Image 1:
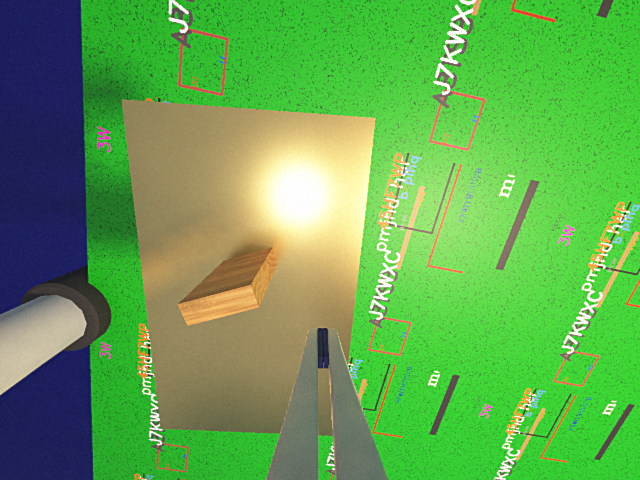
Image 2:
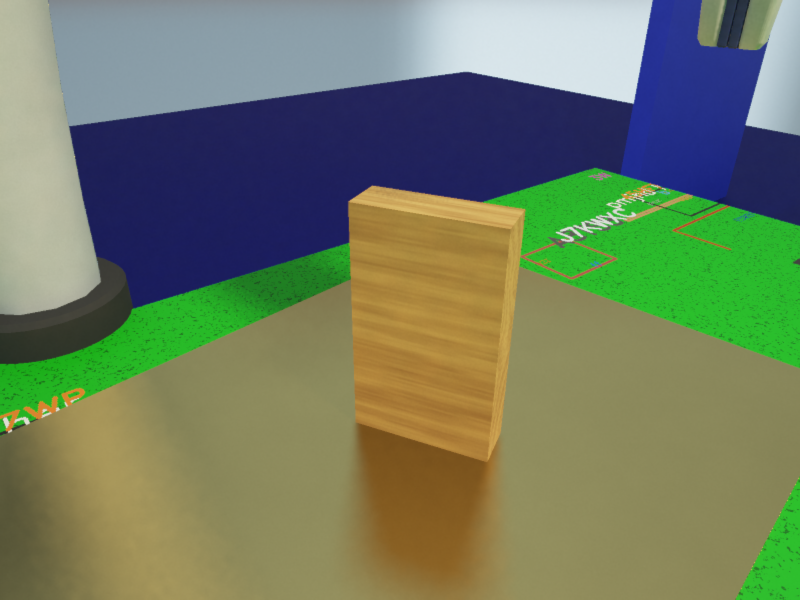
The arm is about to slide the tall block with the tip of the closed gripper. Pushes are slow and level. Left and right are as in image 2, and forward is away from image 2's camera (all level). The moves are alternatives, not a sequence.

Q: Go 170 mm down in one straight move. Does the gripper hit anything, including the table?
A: Yes.

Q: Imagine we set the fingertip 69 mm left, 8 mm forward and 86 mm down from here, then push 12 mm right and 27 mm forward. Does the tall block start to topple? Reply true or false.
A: true
